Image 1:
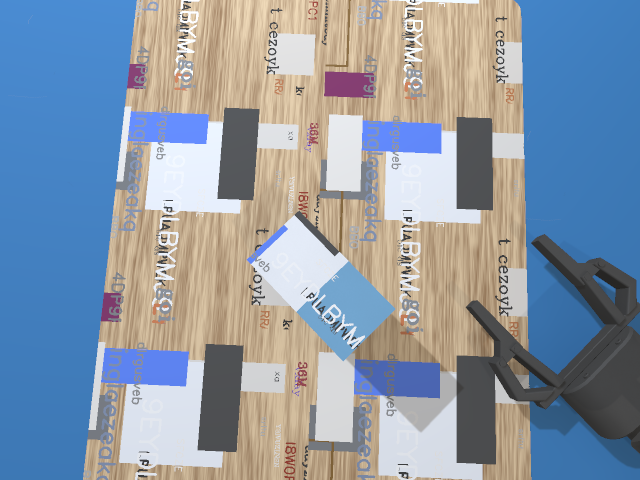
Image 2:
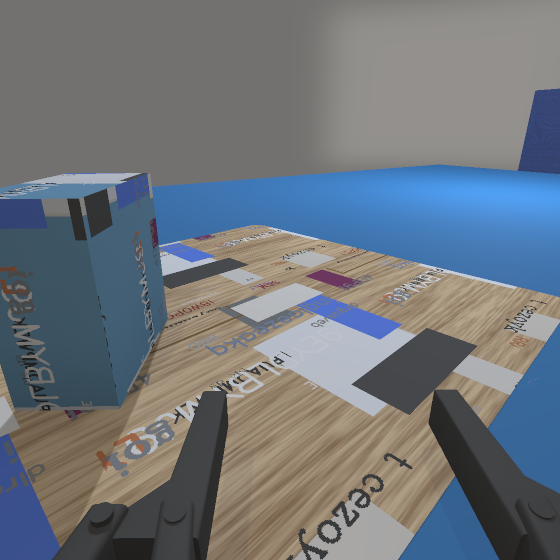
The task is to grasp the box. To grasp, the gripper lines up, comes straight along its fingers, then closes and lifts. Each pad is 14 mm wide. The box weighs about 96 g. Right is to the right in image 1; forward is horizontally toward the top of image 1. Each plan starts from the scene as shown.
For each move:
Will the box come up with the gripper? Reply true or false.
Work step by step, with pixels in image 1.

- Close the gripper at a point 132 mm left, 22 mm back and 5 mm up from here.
Open fingertips: (298, 330) and (362, 270)
Their height above the table: 39 mm
Way in: clear.
The fingers overlap it by 34 mm from their tips.
Width at the pads: 45 mm
Once gripped, the pads press on it head-on.
Weight: about 96 g
Center of mass: (320, 288)
The pads can hold that.
Answer: true

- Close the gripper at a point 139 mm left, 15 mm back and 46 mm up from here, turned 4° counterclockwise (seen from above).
Open fingertips: (287, 323) and (354, 252)
Their height above the table: 80 mm
Way in: clear.
The fingers overlap it by 44 mm from their tips.
Width at the pads: 46 mm
Once gripped, the pads press on it head-on.
Weight: about 96 g
Center of mass: (320, 288)
The pads can hold that.
Answer: true

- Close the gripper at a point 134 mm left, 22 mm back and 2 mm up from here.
Open fingertips: (295, 329) and (359, 270)
Their height above the table: 36 mm
Way in: clear.
The fingers overlap it by 35 mm from their tips.
Width at the pads: 45 mm
Once gripped, the pads press on it head-on.
Weight: about 96 g
Center of mass: (320, 288)
The pads can hold that.
Answer: true

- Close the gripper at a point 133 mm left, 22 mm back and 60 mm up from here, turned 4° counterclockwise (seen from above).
Open fingertips: (295, 335) and (365, 259)
Their height above the table: 95 mm
Way in: clear.
The fingers overlap it by 35 mm from their tips.
Width at the pads: 47 mm
Once gripped, the pads press on it head-on.
Weight: about 96 g
Center of mass: (320, 288)
The pads can hold that.
Answer: true

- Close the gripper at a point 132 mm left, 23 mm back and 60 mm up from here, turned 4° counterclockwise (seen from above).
Open fingertips: (296, 335) and (366, 260)
Their height above the table: 94 mm
Way in: clear.
The fingers overlap it by 34 mm from their tips.
Width at the pads: 47 mm
Once gripped, the pads press on it head-on.
Weight: about 96 g
Center of mass: (320, 288)
The pads can hold that.
Answer: true

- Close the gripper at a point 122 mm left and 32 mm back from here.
Open fingertips: (311, 343) and (374, 283)
Their height above the table: 34 mm
Way in: clear.
The fingers overlap it by 20 mm from their tips.
Width at the pads: 45 mm
Once gripped, the pads press on it head-on.
Weight: about 96 g
Center of mass: (320, 288)
The pads can hold that.
Answer: true
